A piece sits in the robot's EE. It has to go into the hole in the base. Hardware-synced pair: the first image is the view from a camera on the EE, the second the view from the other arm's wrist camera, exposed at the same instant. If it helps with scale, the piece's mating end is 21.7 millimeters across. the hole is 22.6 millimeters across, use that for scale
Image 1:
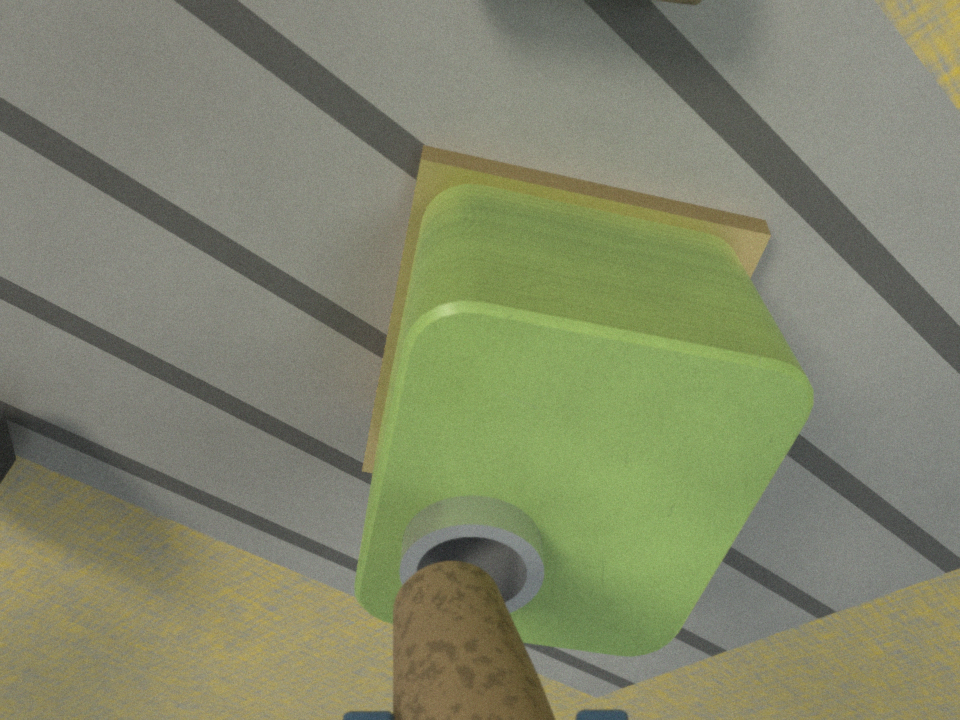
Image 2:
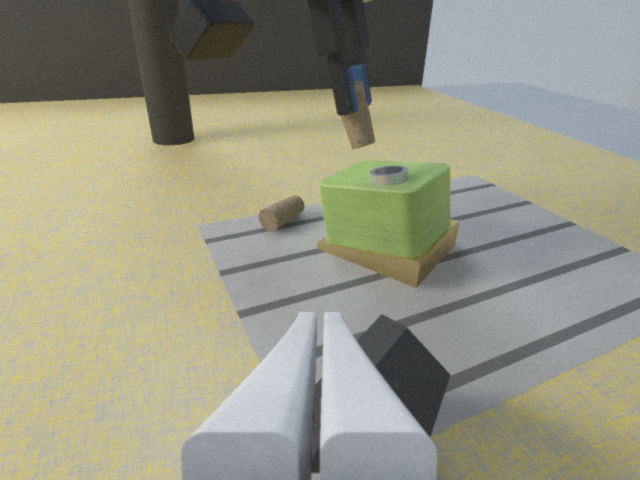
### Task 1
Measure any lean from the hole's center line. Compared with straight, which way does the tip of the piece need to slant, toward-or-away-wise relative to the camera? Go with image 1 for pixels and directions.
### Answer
Toward the camera
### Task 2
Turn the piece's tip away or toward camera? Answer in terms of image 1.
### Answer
toward
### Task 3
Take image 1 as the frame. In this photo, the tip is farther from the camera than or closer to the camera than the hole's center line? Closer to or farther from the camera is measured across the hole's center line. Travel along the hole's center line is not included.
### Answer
closer
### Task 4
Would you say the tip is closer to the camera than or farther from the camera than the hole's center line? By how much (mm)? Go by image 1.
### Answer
closer, 16.6 mm
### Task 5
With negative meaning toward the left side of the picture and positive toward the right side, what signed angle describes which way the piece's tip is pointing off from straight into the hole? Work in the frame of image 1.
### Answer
-10°
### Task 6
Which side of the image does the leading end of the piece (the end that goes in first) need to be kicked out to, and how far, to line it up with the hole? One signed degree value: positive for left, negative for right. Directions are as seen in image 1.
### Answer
-10°
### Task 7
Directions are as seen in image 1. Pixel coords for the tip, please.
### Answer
[447, 607]
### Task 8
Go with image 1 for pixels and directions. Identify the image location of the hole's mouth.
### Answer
[471, 574]
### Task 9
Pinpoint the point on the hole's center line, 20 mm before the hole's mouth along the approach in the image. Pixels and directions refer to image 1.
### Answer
[470, 662]
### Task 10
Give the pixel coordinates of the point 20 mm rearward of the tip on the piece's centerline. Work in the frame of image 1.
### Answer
[466, 693]
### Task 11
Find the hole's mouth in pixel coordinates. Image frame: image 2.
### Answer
[388, 170]
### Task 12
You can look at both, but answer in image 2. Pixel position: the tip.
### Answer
[363, 145]
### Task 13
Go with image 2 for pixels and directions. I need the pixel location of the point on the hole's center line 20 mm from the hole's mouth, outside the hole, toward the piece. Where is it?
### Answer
[386, 144]
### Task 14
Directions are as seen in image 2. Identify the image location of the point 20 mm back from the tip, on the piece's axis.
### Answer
[356, 119]
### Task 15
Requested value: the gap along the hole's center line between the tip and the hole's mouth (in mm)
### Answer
20.6 mm
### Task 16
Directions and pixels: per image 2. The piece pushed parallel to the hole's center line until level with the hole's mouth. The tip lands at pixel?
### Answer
[366, 172]
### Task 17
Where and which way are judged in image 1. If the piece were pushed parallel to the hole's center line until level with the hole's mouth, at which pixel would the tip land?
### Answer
[451, 517]
